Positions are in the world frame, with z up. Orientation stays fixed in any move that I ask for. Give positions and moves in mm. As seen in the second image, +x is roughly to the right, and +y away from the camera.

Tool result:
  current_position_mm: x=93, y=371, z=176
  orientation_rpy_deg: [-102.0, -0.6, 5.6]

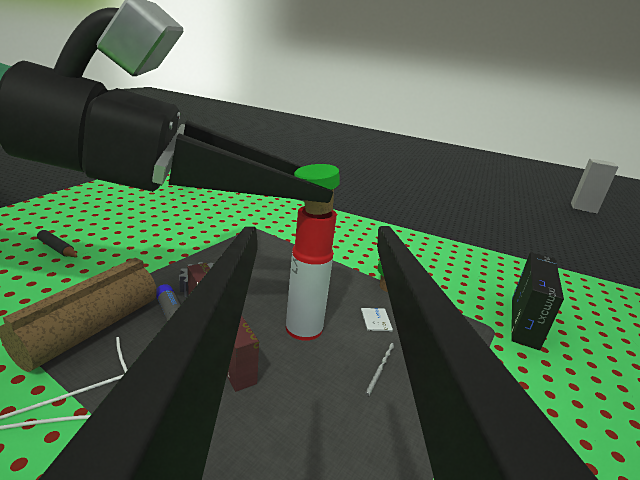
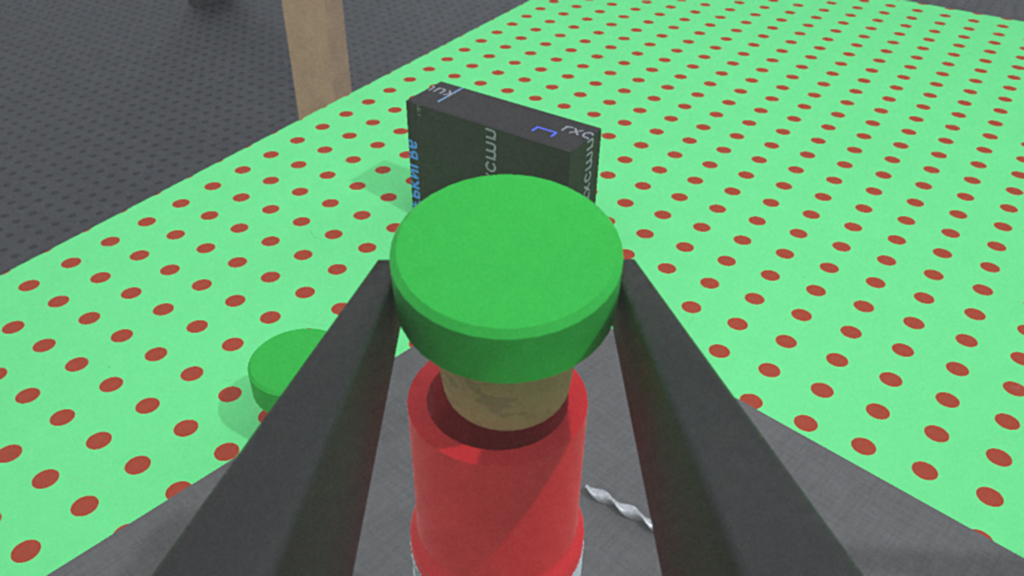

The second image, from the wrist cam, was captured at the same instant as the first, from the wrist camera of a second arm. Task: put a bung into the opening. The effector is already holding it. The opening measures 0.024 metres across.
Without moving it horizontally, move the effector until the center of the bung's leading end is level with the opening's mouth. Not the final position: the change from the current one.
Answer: x=0, y=0, z=-4
